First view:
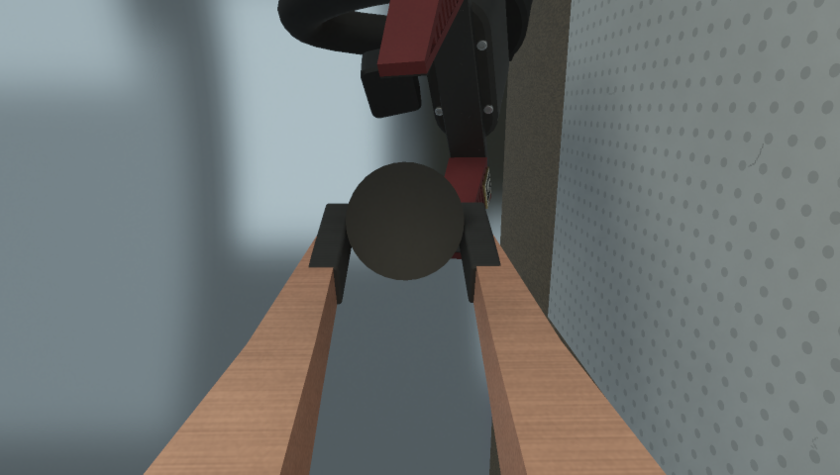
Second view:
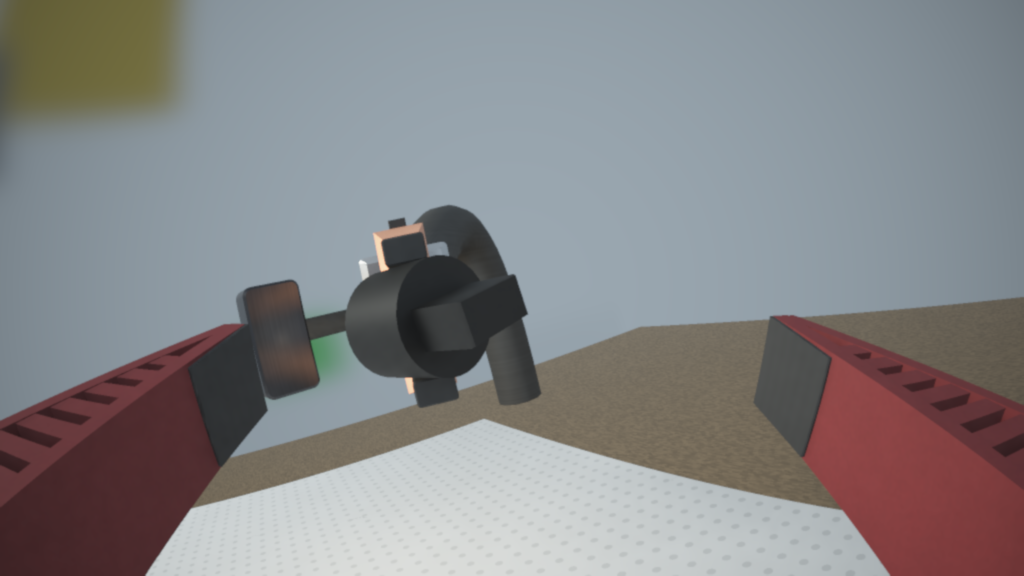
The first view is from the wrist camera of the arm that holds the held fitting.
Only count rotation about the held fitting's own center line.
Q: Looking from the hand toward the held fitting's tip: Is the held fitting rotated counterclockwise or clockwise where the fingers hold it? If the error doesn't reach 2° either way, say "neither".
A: clockwise
